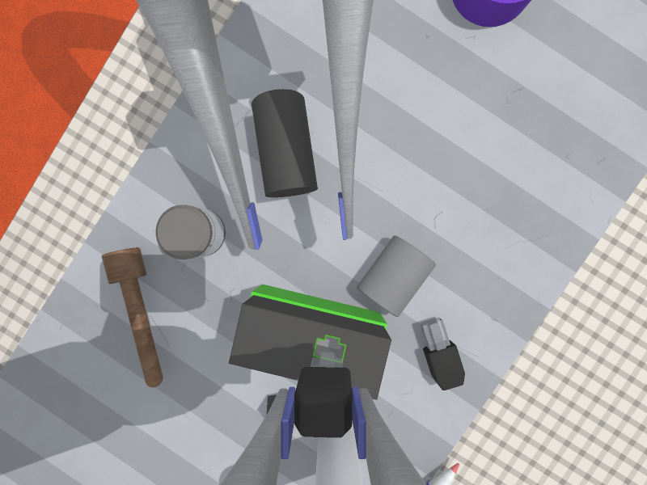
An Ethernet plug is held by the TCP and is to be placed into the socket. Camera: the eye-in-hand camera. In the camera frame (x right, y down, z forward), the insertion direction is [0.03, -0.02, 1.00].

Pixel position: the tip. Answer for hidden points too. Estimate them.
[327, 366]
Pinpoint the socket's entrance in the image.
[329, 350]
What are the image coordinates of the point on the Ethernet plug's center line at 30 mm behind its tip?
[323, 406]
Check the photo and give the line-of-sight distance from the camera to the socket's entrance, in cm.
15.6 cm
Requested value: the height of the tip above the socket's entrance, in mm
19.0 mm
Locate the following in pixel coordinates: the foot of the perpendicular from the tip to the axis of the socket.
[329, 367]
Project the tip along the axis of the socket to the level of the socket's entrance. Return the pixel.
[328, 349]
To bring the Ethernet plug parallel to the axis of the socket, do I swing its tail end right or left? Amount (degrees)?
right, 2°
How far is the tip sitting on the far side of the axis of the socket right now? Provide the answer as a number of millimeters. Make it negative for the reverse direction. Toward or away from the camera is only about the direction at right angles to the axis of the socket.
-0.4
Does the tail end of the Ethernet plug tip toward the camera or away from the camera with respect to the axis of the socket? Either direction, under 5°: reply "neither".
neither
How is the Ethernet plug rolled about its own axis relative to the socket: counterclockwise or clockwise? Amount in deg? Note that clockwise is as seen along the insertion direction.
counterclockwise, 13°
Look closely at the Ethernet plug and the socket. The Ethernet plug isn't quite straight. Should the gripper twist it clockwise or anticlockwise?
clockwise
